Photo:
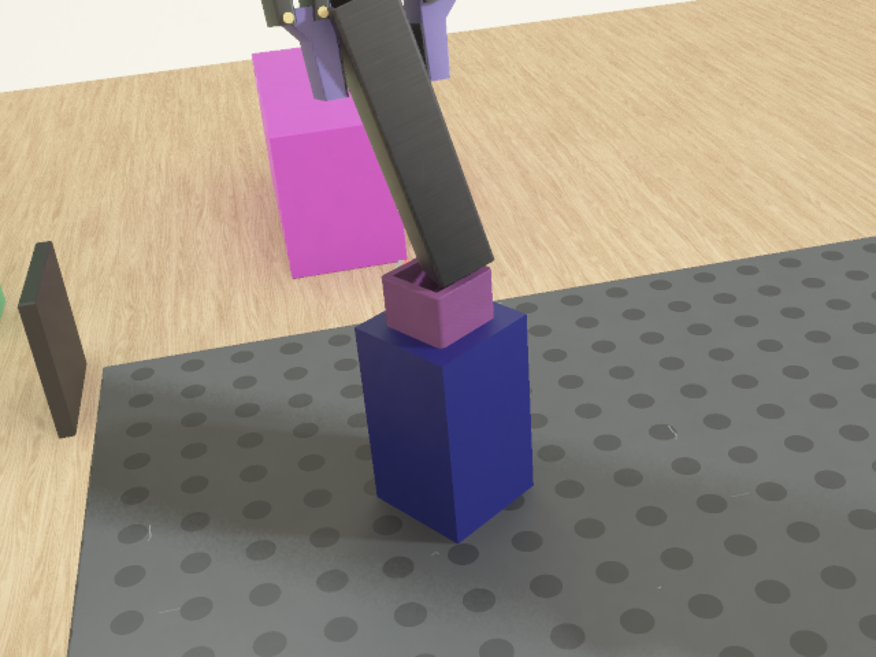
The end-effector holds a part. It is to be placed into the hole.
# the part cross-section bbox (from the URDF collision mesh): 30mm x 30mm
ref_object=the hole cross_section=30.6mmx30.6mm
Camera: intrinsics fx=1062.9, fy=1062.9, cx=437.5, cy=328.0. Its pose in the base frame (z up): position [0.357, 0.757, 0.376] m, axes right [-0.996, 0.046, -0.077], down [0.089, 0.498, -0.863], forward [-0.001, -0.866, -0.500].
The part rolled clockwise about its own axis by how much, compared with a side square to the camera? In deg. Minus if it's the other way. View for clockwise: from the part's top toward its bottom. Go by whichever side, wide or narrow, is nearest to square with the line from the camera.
-13.8

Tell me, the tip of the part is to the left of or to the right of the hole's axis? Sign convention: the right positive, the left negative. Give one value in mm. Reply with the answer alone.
11

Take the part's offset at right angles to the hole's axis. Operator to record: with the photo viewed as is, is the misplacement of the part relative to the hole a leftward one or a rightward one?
Rightward

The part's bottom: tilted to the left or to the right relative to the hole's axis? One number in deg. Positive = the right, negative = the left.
14.7

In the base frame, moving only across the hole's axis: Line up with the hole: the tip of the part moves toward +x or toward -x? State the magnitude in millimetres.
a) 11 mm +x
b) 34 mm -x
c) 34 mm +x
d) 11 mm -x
a

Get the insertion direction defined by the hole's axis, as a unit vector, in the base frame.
[0.00, 0.00, -1.00]

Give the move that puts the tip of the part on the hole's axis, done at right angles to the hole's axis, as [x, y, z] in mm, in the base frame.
[10.6, -1.9, 0.0]

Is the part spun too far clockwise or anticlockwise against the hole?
clockwise

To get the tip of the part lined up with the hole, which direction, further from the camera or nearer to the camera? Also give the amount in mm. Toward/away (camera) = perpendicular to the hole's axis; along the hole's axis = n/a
further, 2 mm

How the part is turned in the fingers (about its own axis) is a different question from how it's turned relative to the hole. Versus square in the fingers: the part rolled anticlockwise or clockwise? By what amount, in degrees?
clockwise, 0.5°

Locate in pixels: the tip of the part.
(457, 263)

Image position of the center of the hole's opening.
(436, 272)

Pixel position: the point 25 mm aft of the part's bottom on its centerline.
(440, 220)

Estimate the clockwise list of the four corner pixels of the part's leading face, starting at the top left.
(419, 267), (471, 240), (496, 259), (441, 288)

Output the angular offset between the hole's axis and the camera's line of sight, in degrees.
63.0°

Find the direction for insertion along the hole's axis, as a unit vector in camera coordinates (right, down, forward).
[0.08, 0.86, 0.50]

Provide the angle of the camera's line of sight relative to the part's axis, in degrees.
62.4°

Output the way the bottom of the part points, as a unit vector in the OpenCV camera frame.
[0.33, 0.80, 0.51]

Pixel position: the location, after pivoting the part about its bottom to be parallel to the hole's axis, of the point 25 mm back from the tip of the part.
(453, 216)

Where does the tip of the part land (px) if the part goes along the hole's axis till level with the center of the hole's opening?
(457, 272)

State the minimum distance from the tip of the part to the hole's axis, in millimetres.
11 mm

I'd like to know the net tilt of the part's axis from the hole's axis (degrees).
14.8°
